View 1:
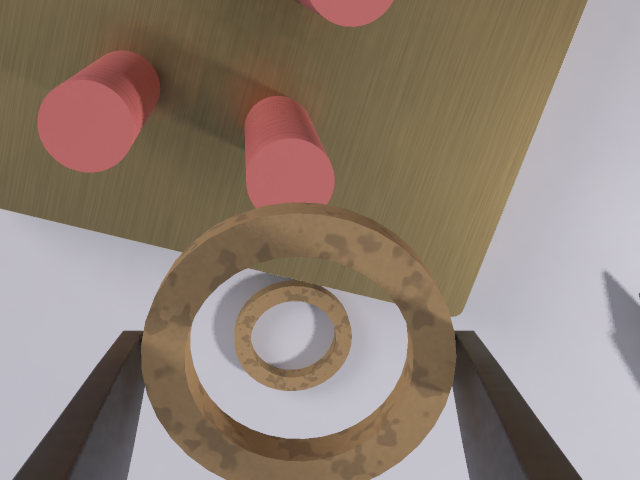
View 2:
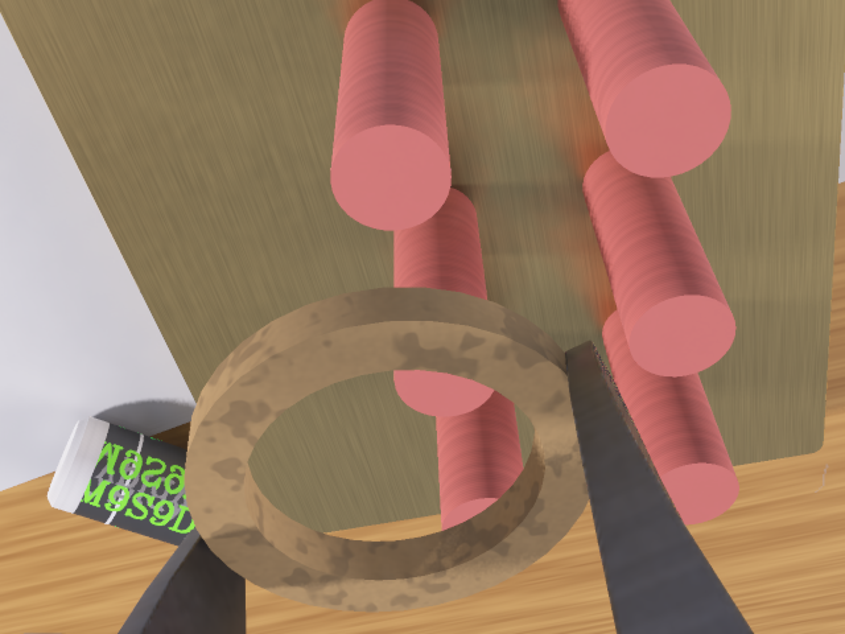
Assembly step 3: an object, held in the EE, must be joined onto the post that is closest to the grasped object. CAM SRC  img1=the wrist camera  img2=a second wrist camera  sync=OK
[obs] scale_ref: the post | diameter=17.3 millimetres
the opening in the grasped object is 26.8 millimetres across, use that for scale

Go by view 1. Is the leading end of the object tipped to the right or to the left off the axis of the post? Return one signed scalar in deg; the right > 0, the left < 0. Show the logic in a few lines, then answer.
Leading end at [299, 345]
10 mm back along its center line: [299, 386]
If it were straight, that would be at [306, 389]
The difference has a component of 6.5 px to the left
At about 9.07 px/mm, that's 6.5 / 9.07 = 0.7 mm
Its tail end leans asin(0.7 / 10) = 4° that way, so its leading end points to the right
Answer: +4

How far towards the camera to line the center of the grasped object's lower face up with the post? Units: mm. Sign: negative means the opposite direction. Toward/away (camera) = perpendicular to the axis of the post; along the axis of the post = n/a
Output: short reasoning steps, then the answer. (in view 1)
View 1: leading end at [299, 345], post at [290, 181]
View 2: leading end at [392, 446], post at [390, 179]
Let g be the gap along the axis, d the offset away from view 1's camera, and s the offset to the right in view 1
s ≈ -3.5 mm
In view 1 it looks 19.8 mm out along the axis: 0.28 g + 0.96 d + 0.04 s = 19.8
In view 2 it looks 24.5 mm out along the axis: 0.5 g - 0.66 d + 0.56 s = 24.5
Solving: g = 58.0 mm, d = 3.9 mm
Answer: +3.9

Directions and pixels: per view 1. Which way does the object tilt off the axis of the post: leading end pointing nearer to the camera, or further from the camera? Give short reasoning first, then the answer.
If it were straight, the object would be seen about 29° from end-on
It's seen about 27° from end-on
Its tail end leans 29 - 27 = 2° nearer to the camera, so its leading end points further from the camera
Answer: further

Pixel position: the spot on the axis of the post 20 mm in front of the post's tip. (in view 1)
[298, 214]

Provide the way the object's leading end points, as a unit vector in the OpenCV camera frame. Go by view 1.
[-0.03, -0.32, 0.95]

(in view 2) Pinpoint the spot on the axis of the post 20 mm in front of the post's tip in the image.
[390, 259]

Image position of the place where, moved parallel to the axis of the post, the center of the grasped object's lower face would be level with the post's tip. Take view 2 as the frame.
[392, 147]

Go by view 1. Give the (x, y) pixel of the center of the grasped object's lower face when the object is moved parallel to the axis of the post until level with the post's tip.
[276, 203]
